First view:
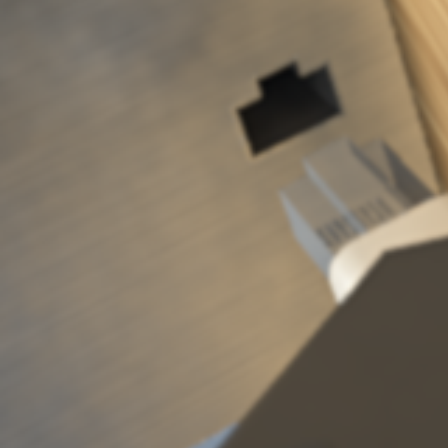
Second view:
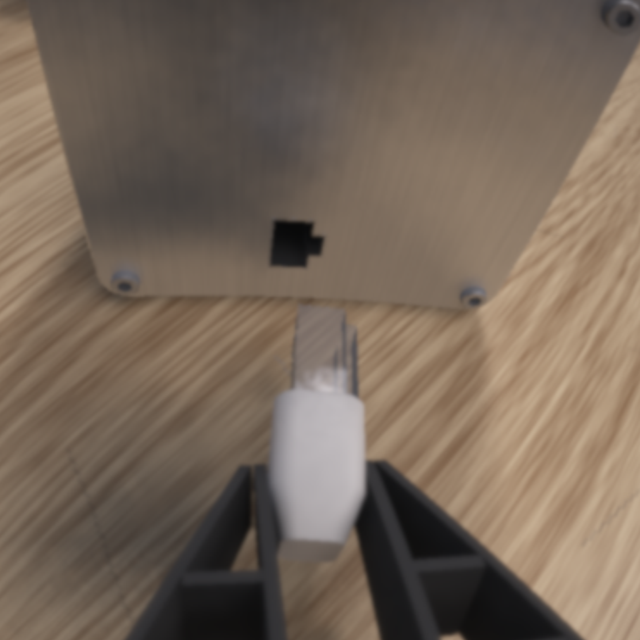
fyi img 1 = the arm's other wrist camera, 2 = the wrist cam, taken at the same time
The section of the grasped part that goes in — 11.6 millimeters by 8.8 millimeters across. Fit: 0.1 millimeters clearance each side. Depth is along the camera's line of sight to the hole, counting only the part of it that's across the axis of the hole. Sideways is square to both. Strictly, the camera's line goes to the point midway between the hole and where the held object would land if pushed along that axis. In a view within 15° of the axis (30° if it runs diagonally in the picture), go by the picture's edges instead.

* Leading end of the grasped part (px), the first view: (337, 186)
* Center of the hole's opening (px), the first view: (289, 111)
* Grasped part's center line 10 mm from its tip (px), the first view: (380, 236)
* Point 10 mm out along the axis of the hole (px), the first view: (327, 143)
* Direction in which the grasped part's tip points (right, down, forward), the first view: [-0.48, -0.40, 0.78]
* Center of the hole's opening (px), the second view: (291, 244)
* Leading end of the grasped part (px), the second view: (317, 331)
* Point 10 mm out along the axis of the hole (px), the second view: (293, 286)
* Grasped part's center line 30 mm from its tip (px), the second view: (311, 524)
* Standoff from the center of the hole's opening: 22.2 mm
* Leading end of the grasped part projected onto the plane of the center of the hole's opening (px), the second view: (307, 228)
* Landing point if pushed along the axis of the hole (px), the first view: (251, 108)
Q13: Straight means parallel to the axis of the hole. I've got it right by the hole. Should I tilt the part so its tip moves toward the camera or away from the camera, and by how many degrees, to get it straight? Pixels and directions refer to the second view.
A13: Tip toward the camera, 3°
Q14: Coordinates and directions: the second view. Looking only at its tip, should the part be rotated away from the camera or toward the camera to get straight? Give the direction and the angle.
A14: Toward the camera, 3°
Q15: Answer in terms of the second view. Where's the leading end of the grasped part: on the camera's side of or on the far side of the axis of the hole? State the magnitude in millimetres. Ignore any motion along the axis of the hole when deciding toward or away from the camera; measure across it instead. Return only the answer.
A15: Camera's side, 3.7 mm
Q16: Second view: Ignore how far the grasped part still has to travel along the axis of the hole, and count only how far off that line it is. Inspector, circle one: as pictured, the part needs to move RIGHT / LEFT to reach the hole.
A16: Left
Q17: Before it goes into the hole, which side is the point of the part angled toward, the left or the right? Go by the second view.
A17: It's angled toward the right.
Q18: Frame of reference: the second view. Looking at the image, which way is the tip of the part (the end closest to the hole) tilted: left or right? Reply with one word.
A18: right
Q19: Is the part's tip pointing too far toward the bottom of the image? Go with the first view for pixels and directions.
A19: No
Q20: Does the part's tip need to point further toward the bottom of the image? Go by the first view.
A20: Yes
